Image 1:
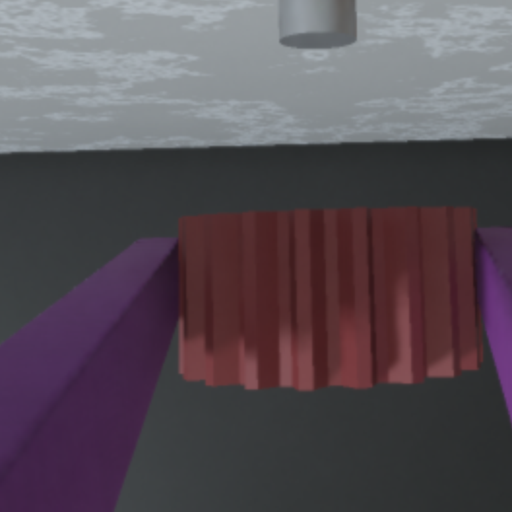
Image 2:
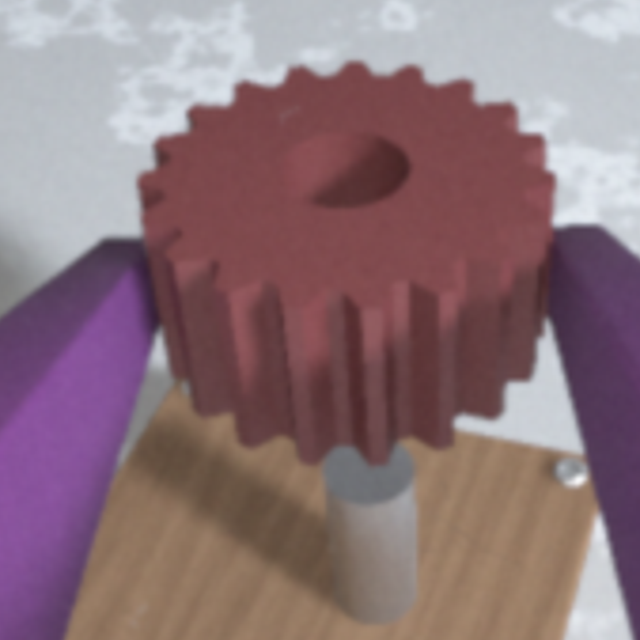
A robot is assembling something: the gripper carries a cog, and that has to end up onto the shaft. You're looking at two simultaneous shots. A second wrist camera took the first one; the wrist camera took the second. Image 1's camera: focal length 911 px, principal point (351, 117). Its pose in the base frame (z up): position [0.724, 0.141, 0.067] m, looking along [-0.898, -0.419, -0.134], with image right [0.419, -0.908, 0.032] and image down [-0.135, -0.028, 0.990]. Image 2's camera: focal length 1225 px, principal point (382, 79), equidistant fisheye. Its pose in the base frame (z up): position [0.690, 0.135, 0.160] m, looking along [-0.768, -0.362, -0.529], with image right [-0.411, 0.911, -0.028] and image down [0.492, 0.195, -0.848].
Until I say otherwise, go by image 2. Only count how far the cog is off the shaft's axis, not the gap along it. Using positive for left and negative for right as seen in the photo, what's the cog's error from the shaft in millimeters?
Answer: +0.7 mm
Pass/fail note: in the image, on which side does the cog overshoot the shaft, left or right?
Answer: Left
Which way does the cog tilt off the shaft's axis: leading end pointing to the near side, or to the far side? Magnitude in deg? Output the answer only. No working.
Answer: 0°
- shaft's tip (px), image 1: (318, 40)
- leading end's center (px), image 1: (327, 213)
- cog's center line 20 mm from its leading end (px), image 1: (331, 350)
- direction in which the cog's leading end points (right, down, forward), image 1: [-0.03, -0.99, 0.13]
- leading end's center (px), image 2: (353, 322)
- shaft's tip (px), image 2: (368, 469)
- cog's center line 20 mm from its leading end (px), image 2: (346, 184)
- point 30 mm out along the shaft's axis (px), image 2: (359, 300)
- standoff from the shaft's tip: 26.4 mm
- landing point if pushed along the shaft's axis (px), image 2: (362, 468)
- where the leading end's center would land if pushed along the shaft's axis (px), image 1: (323, 40)
